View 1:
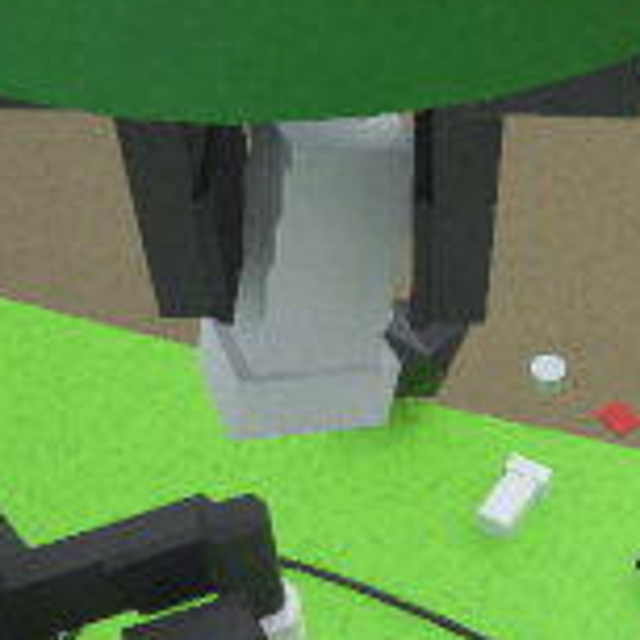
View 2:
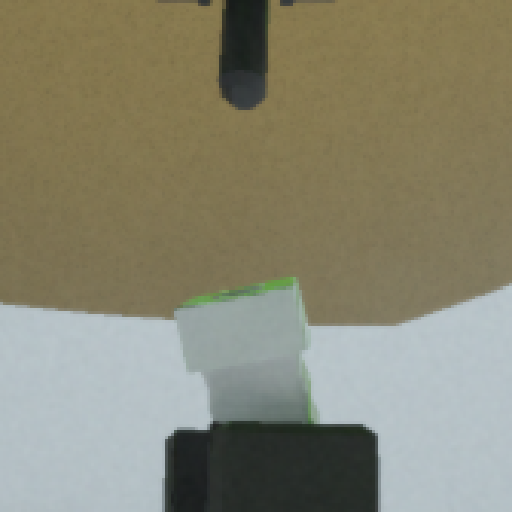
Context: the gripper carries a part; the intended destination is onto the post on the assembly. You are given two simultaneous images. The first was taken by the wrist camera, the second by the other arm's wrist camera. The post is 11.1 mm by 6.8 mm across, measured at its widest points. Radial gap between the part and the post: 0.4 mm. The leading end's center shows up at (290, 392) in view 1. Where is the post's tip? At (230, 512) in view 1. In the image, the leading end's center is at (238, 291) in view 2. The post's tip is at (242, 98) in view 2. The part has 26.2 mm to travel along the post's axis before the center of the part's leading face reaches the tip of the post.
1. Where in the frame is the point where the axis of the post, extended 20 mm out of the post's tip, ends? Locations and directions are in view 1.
(213, 438)
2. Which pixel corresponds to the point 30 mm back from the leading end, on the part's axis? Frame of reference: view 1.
(329, 186)
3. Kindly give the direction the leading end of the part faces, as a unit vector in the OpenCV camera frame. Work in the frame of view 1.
[-0.21, 0.85, 0.48]
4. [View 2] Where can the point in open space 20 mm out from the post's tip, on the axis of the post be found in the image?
(237, 230)
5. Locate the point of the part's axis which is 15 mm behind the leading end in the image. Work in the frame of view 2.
(261, 389)
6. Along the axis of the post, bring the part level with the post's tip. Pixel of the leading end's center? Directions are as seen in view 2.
(244, 128)
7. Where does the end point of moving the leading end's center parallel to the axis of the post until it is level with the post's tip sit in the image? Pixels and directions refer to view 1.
(303, 494)
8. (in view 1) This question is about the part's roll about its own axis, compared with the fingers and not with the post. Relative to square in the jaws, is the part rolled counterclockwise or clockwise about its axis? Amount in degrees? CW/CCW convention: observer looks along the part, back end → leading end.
counterclockwise, 24.7 deg
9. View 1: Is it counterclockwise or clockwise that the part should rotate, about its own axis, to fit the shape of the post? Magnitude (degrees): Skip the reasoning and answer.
clockwise, 2.0 deg
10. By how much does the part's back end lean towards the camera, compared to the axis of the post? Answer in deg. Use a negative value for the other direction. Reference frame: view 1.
-15.2
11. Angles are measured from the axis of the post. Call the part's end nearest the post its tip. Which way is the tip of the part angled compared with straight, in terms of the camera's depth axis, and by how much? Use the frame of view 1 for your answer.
Toward the camera, 15.2°
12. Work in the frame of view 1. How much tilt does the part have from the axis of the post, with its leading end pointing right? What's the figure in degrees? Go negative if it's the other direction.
-15.0
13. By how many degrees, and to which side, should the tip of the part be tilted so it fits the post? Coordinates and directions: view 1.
15.0° to the right
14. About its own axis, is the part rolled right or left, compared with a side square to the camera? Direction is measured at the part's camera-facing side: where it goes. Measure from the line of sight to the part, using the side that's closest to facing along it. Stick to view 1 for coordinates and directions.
right
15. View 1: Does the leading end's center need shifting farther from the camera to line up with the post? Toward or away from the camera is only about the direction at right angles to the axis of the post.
no
